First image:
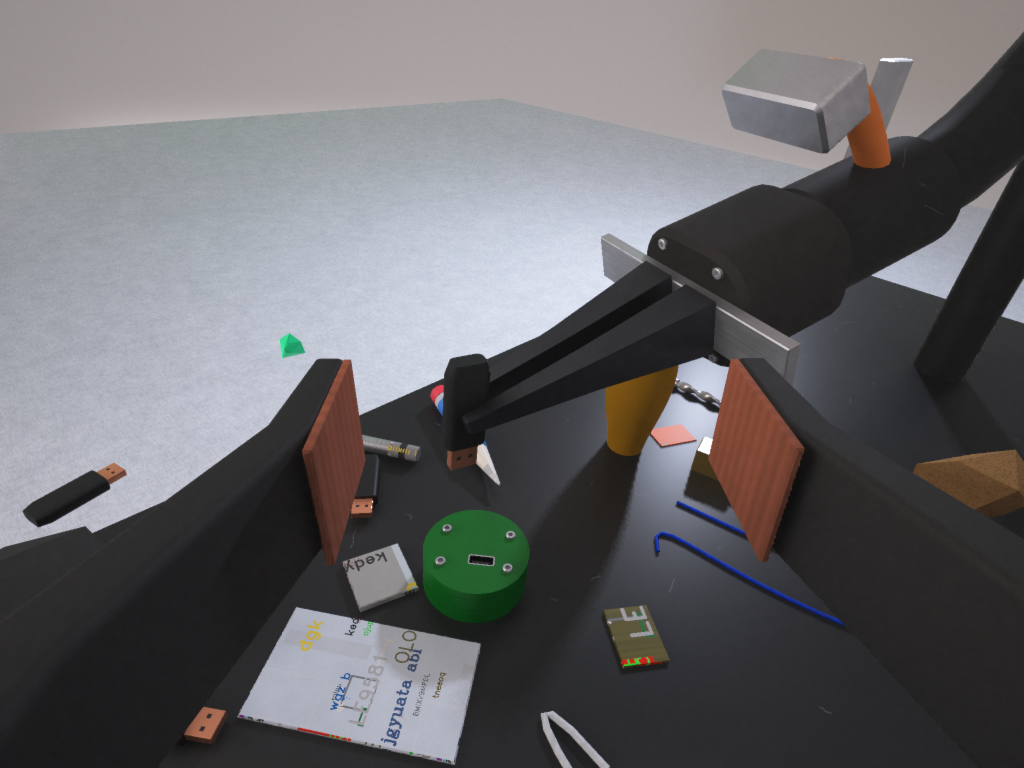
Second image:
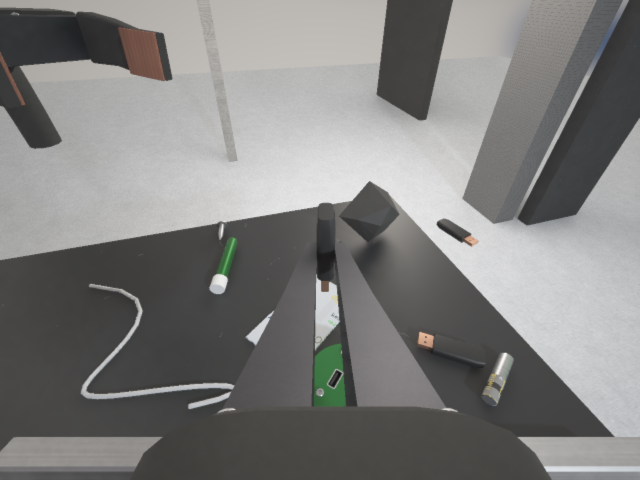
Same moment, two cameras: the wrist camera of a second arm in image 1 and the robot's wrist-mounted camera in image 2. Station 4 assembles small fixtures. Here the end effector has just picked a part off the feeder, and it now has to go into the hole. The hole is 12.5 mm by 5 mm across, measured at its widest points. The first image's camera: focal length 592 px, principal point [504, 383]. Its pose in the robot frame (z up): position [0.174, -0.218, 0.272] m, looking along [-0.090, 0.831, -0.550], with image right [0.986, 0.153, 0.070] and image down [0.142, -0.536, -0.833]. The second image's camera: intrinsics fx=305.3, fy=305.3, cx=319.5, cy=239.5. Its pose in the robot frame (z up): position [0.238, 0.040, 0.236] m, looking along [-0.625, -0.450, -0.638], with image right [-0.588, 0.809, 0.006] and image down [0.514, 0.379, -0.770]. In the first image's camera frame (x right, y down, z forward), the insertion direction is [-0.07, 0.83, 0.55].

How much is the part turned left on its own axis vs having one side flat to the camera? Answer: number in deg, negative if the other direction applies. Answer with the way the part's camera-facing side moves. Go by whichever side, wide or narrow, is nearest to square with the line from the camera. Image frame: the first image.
-26
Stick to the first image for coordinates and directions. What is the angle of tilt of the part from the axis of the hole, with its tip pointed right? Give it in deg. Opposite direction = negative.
-1
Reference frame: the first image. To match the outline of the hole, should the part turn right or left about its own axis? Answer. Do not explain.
Left
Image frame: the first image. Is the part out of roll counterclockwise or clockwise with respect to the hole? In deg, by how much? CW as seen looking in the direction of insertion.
Counterclockwise, 32 degrees
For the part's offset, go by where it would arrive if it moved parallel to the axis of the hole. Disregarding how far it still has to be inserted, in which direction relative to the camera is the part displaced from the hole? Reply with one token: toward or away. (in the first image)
toward
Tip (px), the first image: [461, 464]
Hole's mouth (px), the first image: [481, 560]
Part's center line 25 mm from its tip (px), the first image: [464, 417]
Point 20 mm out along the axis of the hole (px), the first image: [483, 533]
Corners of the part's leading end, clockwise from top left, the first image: [446, 464], [472, 457], [476, 463], [450, 470]
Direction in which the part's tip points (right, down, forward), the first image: [-0.09, 0.83, 0.55]
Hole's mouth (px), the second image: [335, 378]
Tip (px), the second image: [324, 284]
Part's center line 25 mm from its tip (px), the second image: [325, 252]
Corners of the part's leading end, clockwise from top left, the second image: [321, 276], [328, 276], [329, 292], [321, 292]
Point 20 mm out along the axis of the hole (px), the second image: [336, 364]
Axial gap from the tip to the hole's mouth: 79 mm
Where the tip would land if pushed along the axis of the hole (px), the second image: [323, 355]
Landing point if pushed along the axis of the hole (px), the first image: [457, 583]
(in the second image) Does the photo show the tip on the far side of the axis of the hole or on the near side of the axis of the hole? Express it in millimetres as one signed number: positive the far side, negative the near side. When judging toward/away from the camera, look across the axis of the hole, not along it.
17
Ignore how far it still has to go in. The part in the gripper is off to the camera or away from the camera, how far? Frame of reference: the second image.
Away from the camera, 17 mm.
